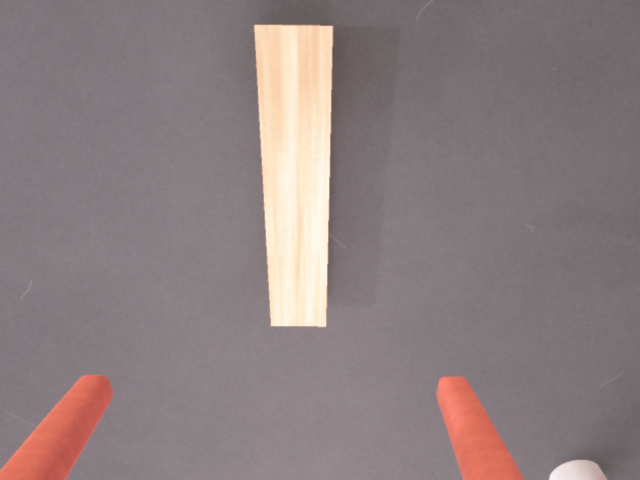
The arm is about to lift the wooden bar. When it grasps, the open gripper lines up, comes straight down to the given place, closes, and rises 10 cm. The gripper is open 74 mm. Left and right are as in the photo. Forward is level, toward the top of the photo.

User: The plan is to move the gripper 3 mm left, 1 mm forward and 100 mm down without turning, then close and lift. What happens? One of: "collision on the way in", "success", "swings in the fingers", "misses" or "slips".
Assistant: misses

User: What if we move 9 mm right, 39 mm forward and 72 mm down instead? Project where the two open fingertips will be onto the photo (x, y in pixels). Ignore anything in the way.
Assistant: (208, 137) and (425, 138)

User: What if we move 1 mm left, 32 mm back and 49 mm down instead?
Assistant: (188, 345) and (388, 346)

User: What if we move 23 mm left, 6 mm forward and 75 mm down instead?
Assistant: (138, 222) and (330, 223)

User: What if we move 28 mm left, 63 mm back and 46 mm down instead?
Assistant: (132, 411) and (317, 412)

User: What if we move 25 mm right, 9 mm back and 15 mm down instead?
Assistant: (236, 366) and (509, 367)
